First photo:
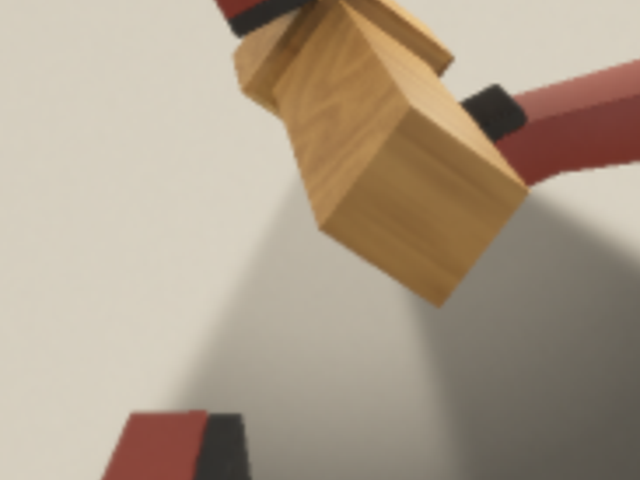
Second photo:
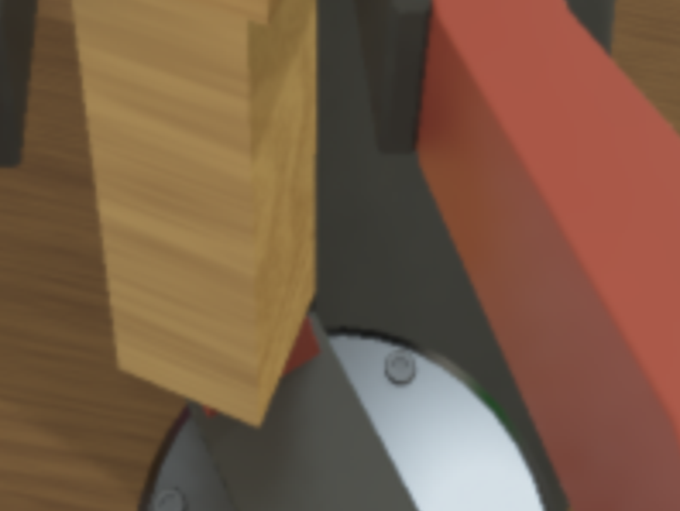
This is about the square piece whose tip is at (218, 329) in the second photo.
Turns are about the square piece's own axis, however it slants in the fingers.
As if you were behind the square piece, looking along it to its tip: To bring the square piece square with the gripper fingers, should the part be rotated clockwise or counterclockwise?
Counterclockwise
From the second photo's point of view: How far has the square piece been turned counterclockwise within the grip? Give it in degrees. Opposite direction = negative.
-26
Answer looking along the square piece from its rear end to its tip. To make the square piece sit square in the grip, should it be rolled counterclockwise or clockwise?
Counterclockwise
